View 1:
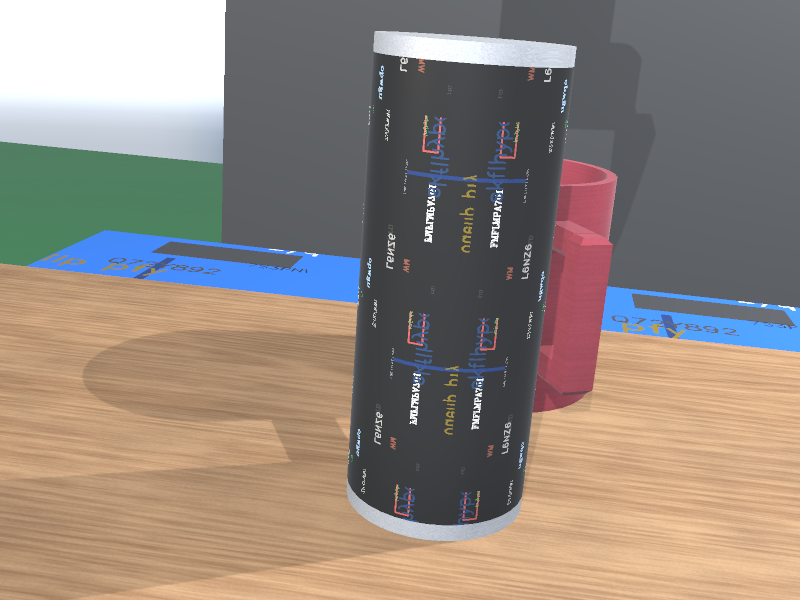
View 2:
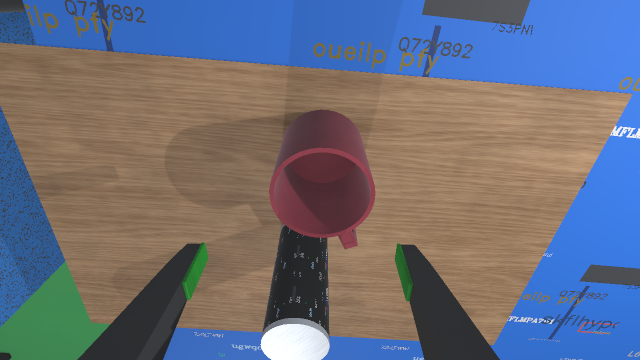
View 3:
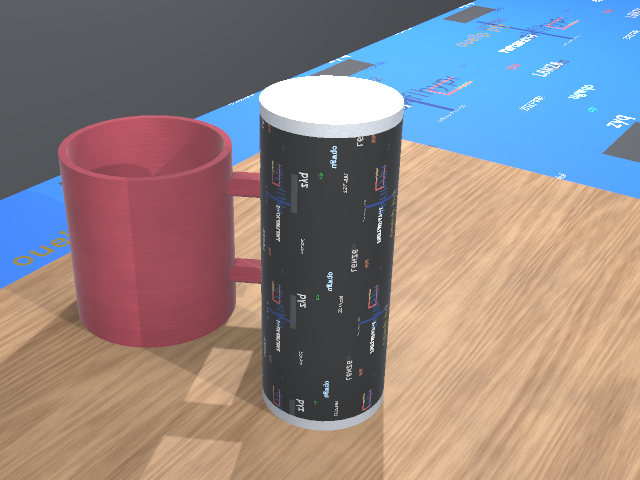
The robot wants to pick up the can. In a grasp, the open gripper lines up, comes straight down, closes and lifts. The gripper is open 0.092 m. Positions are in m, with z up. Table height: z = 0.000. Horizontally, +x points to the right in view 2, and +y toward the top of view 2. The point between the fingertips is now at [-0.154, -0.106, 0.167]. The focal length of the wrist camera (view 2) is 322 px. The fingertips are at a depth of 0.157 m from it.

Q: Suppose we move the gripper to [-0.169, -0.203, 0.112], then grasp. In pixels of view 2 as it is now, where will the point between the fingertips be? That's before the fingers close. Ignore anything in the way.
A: [290, 296]

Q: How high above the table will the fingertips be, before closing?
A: 0.112 m

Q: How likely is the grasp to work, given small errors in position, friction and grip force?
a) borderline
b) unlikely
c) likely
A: b

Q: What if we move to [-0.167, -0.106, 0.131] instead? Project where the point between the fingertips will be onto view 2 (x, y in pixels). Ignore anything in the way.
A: [283, 208]

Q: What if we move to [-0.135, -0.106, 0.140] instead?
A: [338, 217]

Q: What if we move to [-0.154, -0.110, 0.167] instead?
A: [301, 256]
